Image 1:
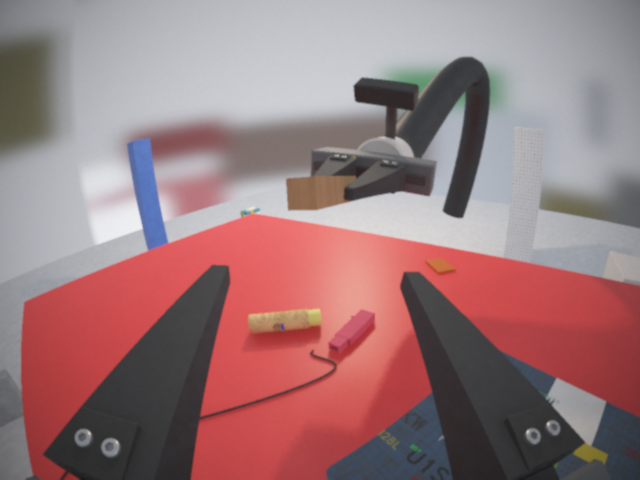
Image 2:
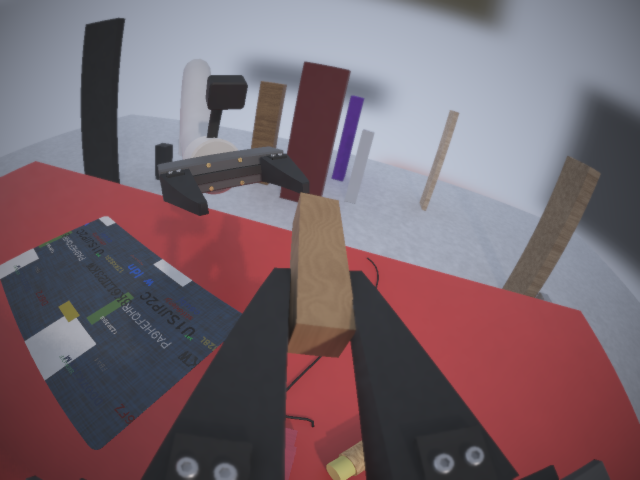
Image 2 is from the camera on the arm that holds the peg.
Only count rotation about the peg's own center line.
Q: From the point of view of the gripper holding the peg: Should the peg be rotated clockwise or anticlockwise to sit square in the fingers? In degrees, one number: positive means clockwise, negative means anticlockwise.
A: -10

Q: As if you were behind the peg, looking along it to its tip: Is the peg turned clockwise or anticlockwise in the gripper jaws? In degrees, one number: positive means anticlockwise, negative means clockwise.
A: -10

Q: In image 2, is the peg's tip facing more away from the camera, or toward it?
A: Away

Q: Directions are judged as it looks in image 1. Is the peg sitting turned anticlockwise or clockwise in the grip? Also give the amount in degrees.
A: Anticlockwise, 10°

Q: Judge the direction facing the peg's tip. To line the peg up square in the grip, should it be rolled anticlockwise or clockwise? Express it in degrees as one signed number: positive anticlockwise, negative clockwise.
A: -10
